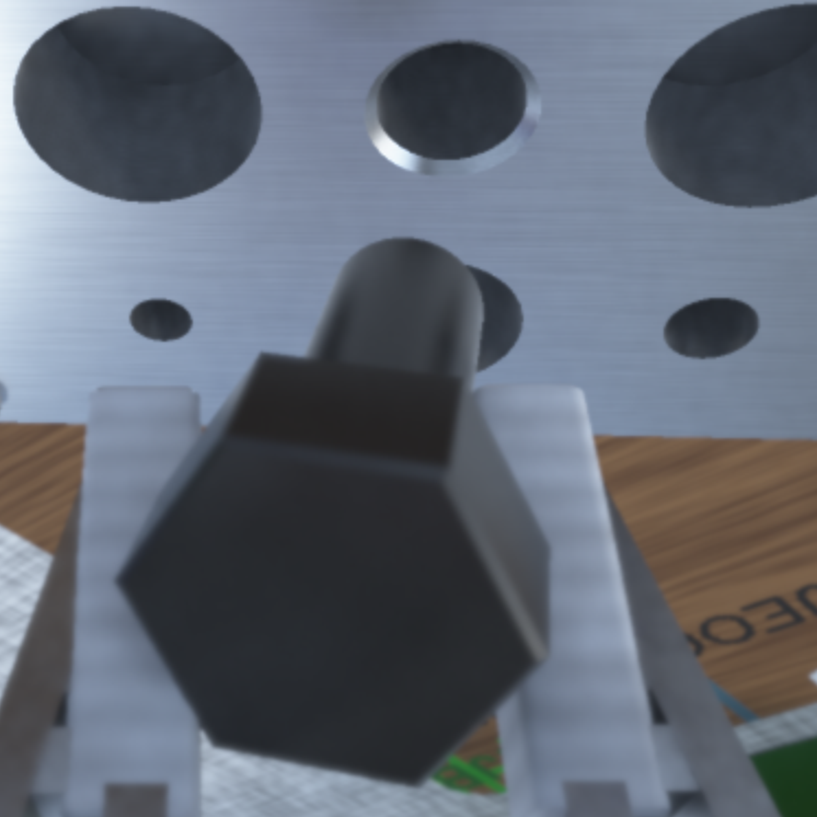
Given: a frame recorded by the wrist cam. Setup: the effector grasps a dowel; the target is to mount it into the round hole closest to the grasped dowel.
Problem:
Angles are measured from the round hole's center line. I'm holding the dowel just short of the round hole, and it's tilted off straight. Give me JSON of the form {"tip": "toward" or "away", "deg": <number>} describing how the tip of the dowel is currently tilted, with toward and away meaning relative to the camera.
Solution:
{"tip": "away", "deg": 24}
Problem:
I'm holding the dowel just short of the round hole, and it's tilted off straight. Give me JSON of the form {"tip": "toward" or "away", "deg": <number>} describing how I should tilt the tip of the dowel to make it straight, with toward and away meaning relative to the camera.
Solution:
{"tip": "toward", "deg": 24}
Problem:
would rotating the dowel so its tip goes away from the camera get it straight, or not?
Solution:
no
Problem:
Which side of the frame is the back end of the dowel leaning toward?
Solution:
Left
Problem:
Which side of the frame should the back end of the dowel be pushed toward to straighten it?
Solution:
Right
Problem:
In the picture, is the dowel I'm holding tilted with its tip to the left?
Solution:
No
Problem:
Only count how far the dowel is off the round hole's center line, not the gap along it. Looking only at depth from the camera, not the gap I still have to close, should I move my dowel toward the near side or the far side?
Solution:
Toward the far side.
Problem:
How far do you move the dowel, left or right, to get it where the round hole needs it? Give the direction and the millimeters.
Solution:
5.5 mm right
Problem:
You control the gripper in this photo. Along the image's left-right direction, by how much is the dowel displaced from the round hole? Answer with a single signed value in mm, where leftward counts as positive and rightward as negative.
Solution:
+5.5 mm
